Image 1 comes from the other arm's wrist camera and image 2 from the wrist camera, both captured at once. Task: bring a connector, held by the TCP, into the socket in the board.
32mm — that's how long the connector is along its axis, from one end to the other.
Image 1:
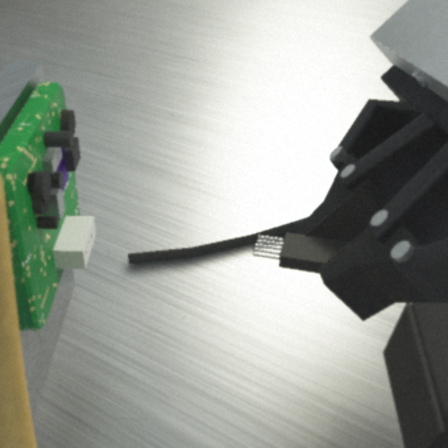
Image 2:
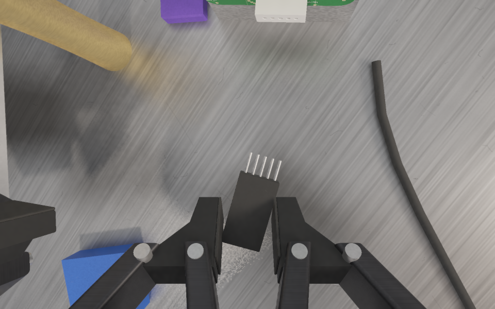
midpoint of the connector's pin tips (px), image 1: [255, 245]
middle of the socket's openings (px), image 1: [89, 241]
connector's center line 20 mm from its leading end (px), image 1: [331, 257]
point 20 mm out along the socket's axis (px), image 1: [162, 243]
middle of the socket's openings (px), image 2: [280, 18]
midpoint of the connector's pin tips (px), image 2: [265, 156]
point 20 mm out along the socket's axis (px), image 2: [275, 80]
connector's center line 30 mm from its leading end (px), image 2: [241, 239]
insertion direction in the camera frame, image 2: [0.07, -0.99, -0.07]
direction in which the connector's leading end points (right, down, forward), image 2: [0.27, -0.96, -0.11]
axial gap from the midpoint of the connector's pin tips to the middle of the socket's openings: 45.3 mm
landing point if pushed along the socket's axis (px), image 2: [276, 17]
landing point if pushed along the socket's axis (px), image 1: [88, 241]
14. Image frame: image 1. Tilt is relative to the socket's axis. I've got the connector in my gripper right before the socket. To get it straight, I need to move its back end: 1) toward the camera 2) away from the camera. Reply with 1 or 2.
2
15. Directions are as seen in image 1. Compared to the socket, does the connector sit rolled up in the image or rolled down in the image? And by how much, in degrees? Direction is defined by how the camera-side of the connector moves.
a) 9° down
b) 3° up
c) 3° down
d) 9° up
d
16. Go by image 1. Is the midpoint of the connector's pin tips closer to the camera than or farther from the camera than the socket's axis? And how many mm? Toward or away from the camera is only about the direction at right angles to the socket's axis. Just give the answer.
closer, 1.4 mm
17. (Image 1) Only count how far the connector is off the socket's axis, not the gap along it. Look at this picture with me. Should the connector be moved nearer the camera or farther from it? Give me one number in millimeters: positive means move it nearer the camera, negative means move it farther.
-1.4 mm
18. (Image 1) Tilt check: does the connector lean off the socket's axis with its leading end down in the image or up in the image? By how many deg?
up, 8°
